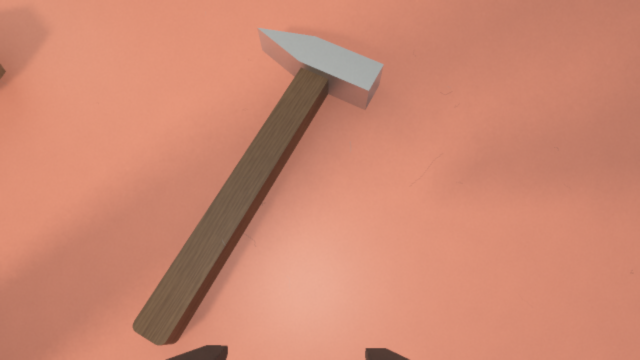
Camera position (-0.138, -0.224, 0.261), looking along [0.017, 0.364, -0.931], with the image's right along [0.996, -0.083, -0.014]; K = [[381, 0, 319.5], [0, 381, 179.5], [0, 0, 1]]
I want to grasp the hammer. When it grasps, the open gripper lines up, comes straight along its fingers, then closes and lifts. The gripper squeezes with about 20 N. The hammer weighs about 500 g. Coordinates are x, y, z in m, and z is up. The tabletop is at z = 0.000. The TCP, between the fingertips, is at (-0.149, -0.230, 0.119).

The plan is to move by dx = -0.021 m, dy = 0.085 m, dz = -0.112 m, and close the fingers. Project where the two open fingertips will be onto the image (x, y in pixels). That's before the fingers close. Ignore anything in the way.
(236, 211) and (304, 212)

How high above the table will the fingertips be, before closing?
0.006 m

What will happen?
A finger hits the hammer on the way in.
